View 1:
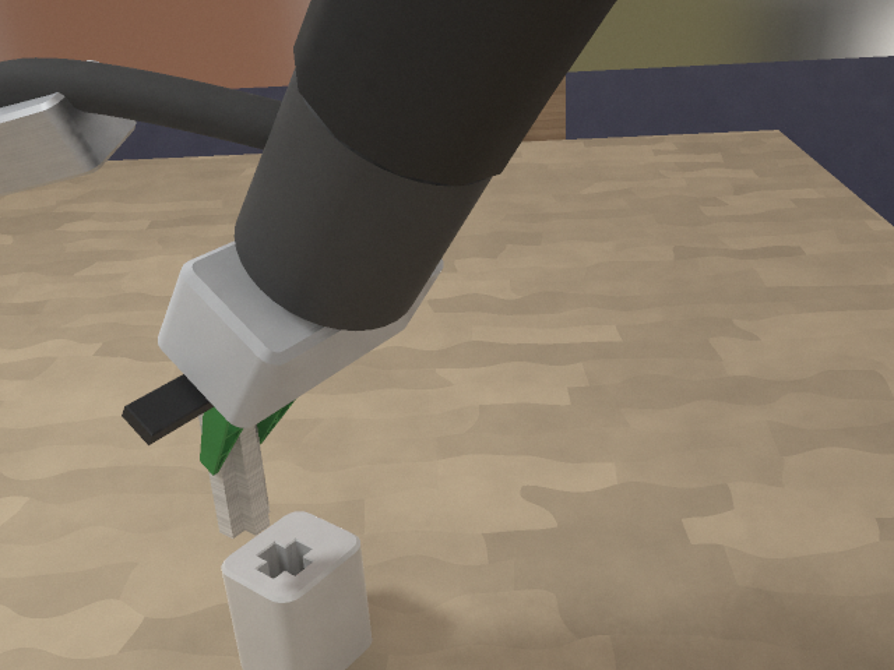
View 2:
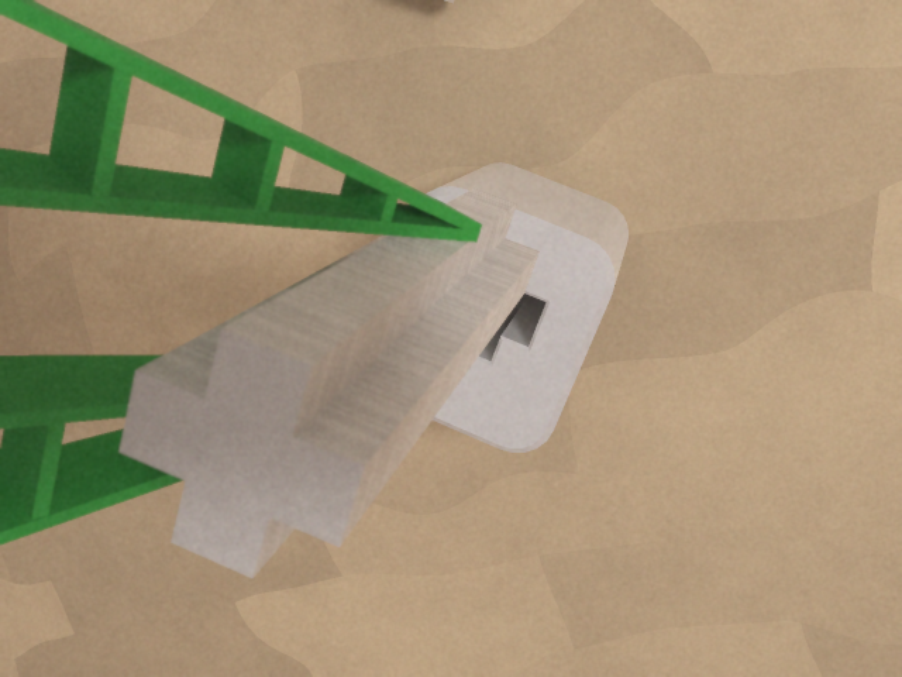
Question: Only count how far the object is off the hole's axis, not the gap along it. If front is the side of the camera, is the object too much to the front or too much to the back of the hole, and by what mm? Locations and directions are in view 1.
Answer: Too much to the front, 11.8 mm.
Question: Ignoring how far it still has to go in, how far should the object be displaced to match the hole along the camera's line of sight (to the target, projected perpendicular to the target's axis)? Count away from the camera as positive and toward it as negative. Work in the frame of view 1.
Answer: +11.8 mm
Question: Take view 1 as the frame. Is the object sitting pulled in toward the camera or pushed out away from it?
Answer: Pulled in toward the camera, 11.8 mm.
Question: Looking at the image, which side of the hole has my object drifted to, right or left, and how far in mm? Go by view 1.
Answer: Left, 13.1 mm
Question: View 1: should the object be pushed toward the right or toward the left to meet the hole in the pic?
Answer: toward the right
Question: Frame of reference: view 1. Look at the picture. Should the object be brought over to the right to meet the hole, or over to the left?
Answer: right
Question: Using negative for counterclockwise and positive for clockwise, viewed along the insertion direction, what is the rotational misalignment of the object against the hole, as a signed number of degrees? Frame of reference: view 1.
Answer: -2°
